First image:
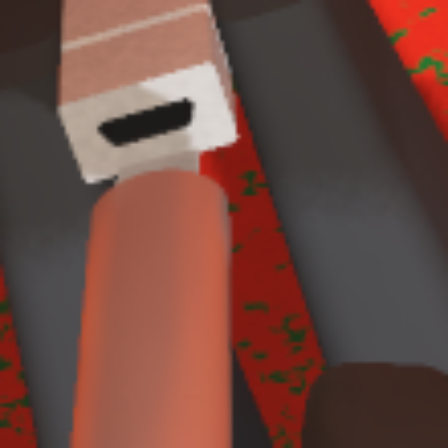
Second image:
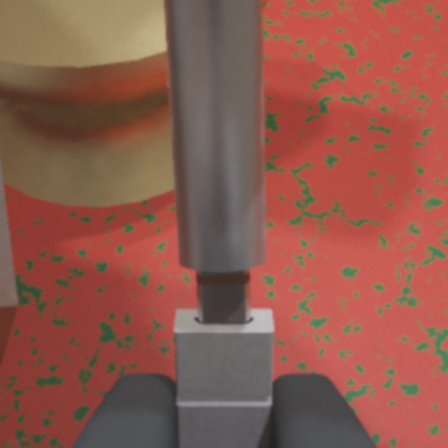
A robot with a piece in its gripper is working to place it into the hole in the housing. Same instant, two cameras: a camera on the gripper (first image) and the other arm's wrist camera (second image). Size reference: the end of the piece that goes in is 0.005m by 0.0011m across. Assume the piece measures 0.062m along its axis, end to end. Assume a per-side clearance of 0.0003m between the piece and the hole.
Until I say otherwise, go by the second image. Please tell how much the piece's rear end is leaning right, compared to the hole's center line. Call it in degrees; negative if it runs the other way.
-2

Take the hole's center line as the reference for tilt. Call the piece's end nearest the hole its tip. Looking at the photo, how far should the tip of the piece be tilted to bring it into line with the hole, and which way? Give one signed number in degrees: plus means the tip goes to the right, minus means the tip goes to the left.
-2°

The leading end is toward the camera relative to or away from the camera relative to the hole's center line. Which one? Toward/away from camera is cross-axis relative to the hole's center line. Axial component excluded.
Toward
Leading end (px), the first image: [161, 164]
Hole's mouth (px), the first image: [148, 123]
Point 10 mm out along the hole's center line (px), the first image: [151, 211]
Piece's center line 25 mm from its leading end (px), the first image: [152, 408]
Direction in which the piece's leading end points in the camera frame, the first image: [0.03, -0.56, 0.83]
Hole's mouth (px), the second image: [224, 320]
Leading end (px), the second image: [224, 321]
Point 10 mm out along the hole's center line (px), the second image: [224, 220]
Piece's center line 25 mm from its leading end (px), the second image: [214, 39]
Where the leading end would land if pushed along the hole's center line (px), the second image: [224, 330]
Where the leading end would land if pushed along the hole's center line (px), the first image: [160, 156]

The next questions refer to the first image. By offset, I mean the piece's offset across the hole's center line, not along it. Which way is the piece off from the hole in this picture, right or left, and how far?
Right, 0.7 mm

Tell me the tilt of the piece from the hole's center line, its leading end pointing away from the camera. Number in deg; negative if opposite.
1
